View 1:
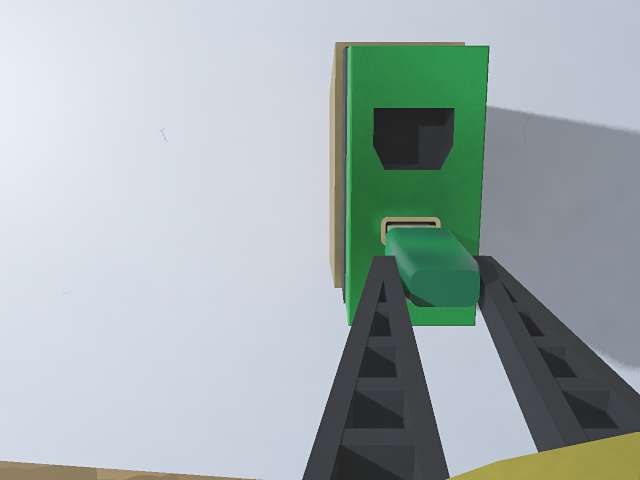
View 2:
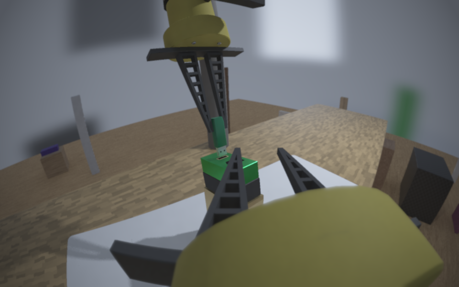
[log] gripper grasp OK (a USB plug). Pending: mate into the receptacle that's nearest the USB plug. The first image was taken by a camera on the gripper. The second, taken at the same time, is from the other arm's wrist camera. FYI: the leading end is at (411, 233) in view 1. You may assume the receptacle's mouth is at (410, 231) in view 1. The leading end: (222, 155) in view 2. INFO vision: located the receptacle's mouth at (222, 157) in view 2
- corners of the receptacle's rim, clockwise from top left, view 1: (385, 221), (436, 221), (435, 241), (385, 241)
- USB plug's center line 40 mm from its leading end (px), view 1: (438, 277)
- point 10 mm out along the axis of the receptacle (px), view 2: (221, 149)
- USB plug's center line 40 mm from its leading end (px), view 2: (217, 123)
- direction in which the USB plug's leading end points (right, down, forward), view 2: [0.14, 0.95, 0.27]
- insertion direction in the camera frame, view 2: [0.13, 0.95, 0.27]
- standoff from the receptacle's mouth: 3 mm
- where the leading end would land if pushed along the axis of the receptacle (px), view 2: (222, 157)
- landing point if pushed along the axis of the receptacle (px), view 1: (409, 231)
